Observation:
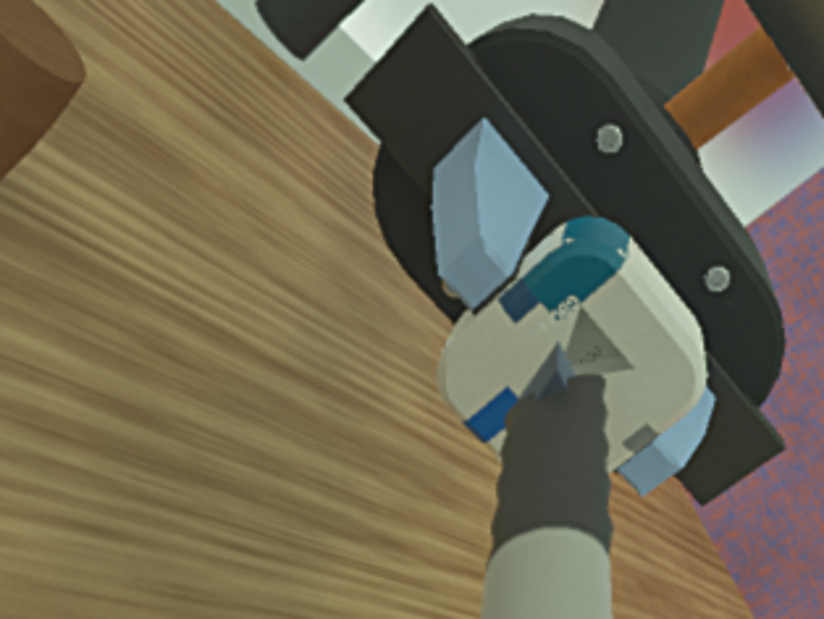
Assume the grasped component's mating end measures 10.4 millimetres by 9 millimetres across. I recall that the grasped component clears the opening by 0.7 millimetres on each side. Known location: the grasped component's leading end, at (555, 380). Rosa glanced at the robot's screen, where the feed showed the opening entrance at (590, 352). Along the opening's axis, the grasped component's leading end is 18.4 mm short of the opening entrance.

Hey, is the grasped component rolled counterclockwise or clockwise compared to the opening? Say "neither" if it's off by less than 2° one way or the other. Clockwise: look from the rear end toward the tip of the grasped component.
clockwise
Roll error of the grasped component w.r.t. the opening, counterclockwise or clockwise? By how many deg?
16° clockwise
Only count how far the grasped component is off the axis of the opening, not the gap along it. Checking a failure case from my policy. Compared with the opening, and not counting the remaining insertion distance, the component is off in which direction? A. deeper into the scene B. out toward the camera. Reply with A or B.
B
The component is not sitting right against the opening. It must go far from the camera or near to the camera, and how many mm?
Far from the camera, by 1.8 mm.
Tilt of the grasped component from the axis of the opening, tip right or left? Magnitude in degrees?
4° left
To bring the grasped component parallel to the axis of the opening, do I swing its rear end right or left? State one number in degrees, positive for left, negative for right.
4
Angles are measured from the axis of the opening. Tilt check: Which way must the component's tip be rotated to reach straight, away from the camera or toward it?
The tip must be rotated 3° away from the camera.
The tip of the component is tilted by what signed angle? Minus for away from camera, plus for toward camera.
+3°
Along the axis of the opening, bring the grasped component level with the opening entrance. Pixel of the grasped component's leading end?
(565, 336)
